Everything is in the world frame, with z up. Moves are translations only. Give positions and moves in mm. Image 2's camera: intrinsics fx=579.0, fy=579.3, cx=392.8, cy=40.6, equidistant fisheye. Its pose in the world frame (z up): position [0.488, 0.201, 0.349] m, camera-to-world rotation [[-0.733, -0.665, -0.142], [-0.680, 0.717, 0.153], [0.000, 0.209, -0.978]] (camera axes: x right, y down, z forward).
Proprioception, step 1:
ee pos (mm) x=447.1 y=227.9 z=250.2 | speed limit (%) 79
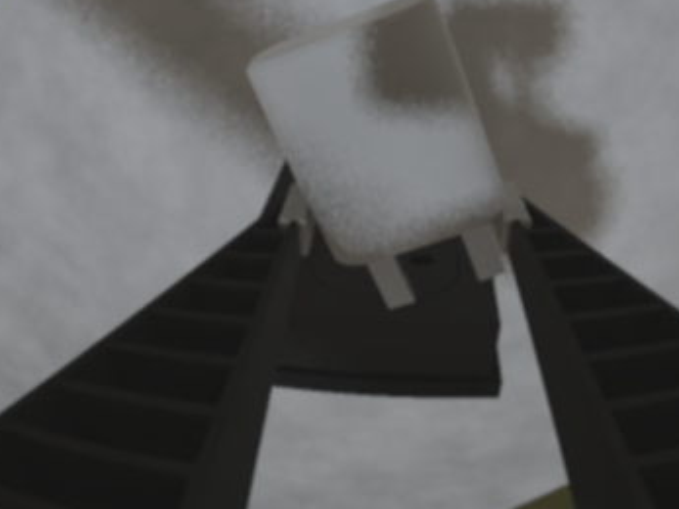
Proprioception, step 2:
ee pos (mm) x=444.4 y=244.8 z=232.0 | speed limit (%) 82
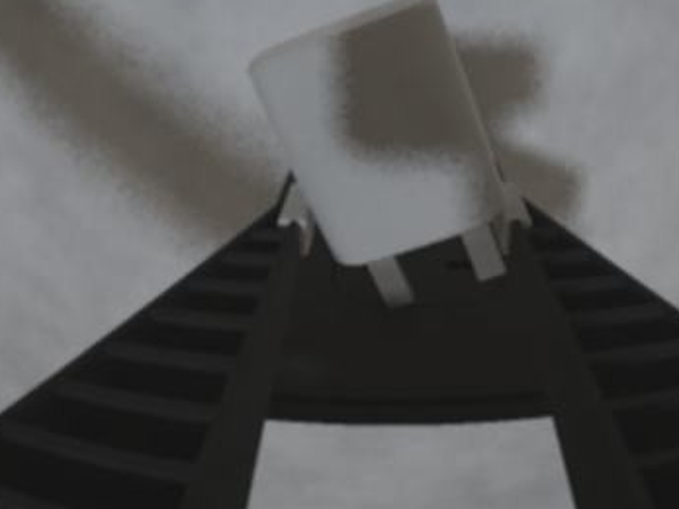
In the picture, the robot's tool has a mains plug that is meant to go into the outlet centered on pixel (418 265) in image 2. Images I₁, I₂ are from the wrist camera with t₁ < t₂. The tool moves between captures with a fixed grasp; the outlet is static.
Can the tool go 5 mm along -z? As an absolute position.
x=444.4 y=244.8 z=227.0
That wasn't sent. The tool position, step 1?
x=447.1 y=227.9 z=250.2
